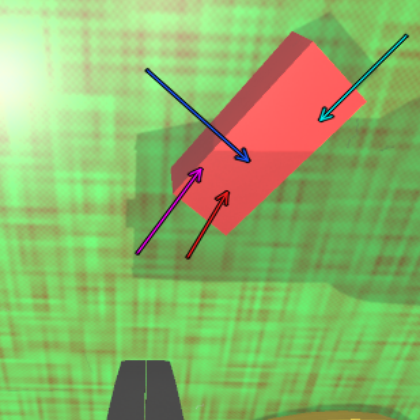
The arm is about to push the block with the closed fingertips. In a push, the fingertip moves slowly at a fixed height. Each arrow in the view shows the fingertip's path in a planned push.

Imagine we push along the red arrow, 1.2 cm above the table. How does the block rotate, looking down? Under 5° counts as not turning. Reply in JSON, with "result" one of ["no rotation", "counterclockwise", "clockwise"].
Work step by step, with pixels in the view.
The push goes from (187, 257) to (227, 192).
In the view, it goes mostly up.
The center of mass is at (257, 138).
The push's line passes through the center of mass.
Pushing up, through the center of mass, slides it with almost no turn.
Answer: {"result": "no rotation"}
